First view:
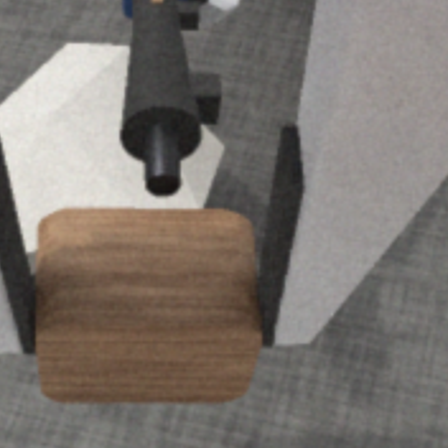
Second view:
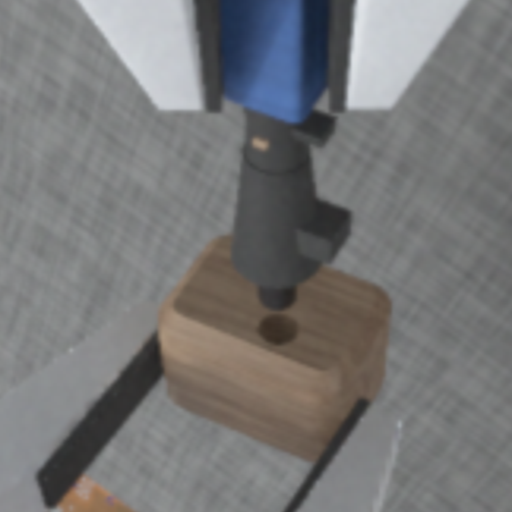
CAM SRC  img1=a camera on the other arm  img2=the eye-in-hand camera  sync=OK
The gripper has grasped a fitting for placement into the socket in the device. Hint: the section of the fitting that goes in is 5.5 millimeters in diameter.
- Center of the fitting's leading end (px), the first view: x=163, y=186
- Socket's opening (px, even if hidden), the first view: x=165, y=226
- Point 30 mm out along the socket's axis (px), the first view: x=158, y=67
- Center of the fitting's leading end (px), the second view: x=277, y=296
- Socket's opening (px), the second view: x=278, y=328
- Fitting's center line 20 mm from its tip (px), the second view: x=277, y=195
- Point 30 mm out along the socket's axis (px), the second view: x=277, y=179
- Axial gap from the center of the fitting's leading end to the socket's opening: 7 mm
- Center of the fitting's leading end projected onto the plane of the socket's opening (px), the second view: x=278, y=329
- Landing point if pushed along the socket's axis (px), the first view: x=164, y=226
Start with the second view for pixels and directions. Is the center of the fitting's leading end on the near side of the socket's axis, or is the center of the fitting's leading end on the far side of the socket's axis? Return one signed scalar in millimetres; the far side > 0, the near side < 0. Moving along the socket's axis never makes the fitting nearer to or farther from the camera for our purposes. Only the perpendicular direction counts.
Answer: 0
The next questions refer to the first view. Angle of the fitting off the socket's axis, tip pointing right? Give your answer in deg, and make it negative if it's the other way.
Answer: 0
